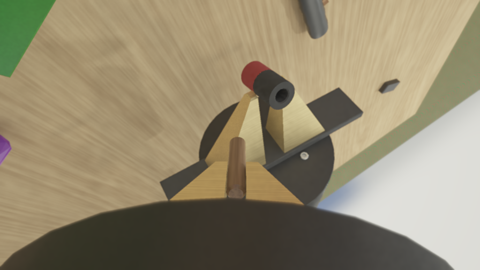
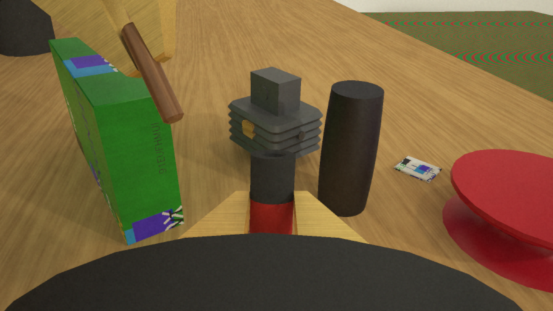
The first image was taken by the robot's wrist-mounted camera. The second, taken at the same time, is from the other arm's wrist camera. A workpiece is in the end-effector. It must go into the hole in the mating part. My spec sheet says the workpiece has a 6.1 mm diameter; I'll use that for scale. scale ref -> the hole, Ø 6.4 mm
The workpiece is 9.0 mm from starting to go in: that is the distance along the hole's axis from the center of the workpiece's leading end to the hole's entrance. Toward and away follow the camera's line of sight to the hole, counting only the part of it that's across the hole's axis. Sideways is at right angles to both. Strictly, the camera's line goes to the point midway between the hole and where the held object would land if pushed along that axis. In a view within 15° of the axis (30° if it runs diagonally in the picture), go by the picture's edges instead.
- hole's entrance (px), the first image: (282, 96)
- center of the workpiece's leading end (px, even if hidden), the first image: (237, 142)
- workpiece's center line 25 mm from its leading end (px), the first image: (236, 185)
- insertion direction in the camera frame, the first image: [-0.48, -0.52, 0.71]
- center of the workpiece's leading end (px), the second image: (175, 120)
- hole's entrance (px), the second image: (273, 154)
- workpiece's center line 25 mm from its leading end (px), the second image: (136, 39)
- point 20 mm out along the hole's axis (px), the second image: (275, 83)
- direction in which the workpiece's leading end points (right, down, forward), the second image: [0.43, 0.90, -0.01]
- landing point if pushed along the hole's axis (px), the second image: (175, 152)
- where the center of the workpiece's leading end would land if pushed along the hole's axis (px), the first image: (226, 130)
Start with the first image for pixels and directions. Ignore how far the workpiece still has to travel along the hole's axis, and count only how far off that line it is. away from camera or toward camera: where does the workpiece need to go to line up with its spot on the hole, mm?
away from camera, 10.2 mm
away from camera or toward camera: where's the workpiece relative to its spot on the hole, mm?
toward camera, 10.2 mm
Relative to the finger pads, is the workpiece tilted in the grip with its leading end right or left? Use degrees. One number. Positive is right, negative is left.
0
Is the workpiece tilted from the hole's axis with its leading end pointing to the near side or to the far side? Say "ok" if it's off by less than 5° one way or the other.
far side
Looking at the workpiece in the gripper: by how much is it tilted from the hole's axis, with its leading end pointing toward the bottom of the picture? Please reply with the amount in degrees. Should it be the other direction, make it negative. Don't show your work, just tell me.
-19
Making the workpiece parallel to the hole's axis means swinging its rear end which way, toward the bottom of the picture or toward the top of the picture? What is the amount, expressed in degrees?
up, 19°
